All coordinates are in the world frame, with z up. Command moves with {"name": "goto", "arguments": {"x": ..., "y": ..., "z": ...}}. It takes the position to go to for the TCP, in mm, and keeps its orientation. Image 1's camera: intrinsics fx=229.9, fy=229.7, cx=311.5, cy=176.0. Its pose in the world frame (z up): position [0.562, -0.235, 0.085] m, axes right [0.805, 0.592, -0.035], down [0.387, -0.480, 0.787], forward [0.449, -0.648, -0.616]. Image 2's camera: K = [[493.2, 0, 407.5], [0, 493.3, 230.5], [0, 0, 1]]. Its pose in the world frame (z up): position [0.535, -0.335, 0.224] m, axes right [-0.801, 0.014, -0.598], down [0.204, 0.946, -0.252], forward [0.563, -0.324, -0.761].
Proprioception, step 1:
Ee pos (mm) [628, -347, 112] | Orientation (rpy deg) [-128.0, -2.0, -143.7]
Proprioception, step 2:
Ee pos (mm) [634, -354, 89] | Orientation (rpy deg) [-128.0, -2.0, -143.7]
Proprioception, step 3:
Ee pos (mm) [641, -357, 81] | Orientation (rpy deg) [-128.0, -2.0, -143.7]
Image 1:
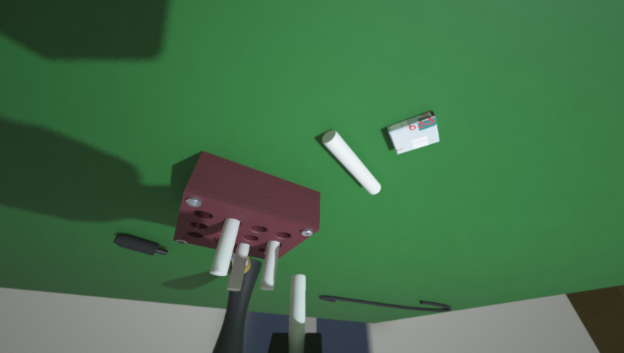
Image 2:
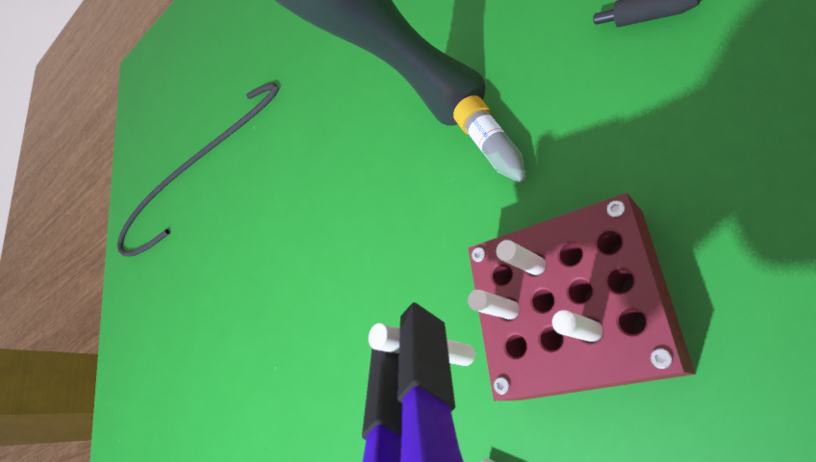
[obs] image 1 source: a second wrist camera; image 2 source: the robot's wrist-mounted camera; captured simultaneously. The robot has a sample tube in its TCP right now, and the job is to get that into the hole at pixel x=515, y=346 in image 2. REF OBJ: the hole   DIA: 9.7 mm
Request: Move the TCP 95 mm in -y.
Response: {"name": "goto", "arguments": {"x": 641, "y": -452, "z": 81}}
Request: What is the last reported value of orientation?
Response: [-128.0, -2.0, -143.7]
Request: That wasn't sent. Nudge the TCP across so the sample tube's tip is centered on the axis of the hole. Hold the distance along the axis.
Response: {"name": "goto", "arguments": {"x": 630, "y": -361, "z": 81}}
